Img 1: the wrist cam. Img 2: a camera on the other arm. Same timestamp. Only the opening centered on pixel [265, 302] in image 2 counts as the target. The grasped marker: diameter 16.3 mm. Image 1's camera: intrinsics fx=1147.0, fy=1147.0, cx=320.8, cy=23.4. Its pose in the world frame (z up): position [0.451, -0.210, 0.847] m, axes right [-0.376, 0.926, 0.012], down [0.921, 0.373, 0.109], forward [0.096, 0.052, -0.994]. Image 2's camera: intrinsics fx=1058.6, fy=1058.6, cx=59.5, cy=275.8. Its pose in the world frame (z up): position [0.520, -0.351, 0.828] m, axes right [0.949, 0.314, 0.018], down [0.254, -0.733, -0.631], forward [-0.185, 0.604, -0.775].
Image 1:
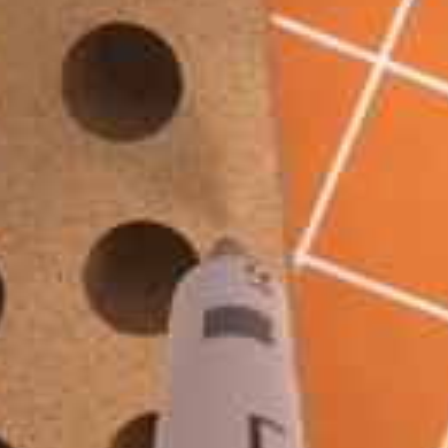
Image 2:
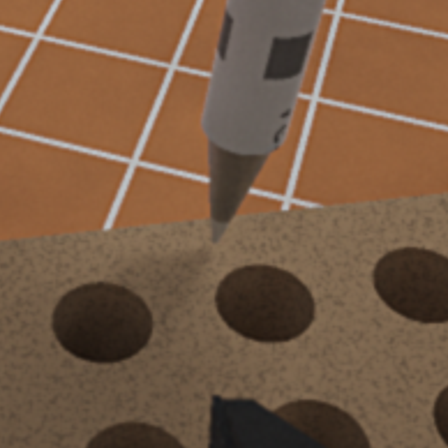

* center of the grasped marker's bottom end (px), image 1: (228, 235)
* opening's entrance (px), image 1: (143, 278)
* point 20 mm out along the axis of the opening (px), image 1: (124, 321)
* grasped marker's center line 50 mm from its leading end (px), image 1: (229, 376)
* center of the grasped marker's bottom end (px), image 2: (215, 241)
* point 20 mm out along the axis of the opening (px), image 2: (282, 238)
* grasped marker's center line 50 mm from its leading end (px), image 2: (265, 40)
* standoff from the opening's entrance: 3 mm
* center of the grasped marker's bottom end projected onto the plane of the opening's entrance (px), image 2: (213, 249)
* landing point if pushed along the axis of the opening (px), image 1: (229, 230)
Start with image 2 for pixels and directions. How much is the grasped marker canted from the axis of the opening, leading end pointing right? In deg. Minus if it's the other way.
-2
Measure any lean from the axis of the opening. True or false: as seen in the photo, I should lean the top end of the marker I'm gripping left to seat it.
True
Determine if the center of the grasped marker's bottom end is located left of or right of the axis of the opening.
left
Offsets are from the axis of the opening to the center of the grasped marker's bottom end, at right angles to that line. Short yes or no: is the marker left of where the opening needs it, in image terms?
Yes
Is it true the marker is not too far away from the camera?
No
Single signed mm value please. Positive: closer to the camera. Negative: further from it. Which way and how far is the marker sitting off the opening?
-11
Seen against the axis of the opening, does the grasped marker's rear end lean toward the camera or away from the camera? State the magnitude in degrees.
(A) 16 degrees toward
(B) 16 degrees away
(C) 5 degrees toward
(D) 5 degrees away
D
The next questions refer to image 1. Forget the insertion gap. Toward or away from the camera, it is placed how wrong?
Too much toward the camera
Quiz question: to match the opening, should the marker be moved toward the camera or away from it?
Away from it
